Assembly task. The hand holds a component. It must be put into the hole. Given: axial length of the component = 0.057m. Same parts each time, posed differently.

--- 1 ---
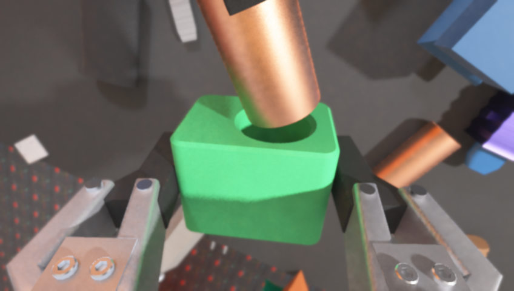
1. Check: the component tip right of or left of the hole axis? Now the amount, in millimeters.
Right, 2.0 mm
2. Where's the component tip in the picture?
[282, 104]
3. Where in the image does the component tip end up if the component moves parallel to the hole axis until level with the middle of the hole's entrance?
[281, 123]

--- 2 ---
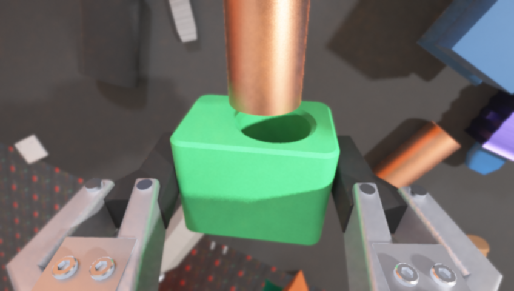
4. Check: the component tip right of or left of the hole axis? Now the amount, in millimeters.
Left, 4.1 mm
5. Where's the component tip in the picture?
[264, 100]
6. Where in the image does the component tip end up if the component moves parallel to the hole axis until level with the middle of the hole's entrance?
[263, 116]

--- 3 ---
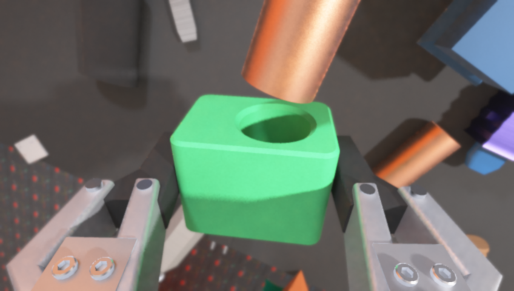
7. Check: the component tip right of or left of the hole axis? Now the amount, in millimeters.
0.0 mm
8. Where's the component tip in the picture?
[277, 85]
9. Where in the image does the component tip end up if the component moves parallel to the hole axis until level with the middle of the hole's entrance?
[275, 121]

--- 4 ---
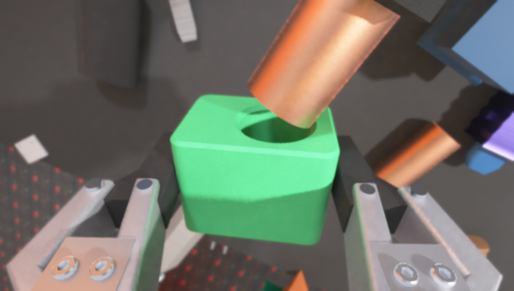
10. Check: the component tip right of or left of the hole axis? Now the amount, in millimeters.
Right, 1.1 mm
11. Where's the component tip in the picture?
[279, 103]
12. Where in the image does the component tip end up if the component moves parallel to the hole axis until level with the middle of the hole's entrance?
[278, 125]

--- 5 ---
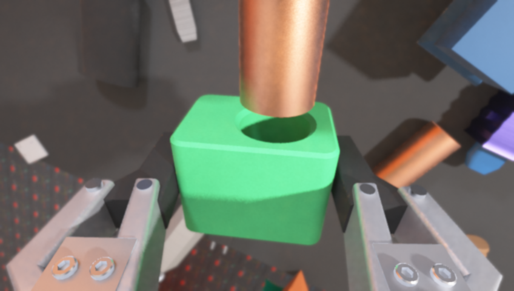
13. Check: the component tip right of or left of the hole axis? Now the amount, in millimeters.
0.0 mm
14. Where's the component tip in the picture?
[276, 99]
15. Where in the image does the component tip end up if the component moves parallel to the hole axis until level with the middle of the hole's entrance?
[275, 121]

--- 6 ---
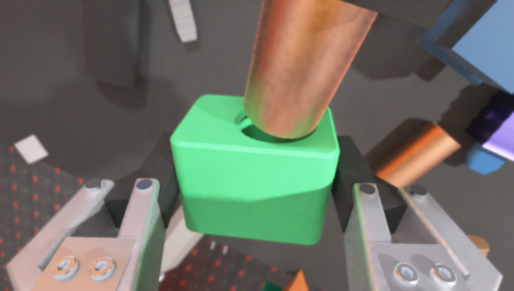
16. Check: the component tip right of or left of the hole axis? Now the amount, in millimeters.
Right, 1.8 mm
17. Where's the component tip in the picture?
[281, 107]
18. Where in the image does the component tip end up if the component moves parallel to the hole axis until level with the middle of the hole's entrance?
[280, 129]
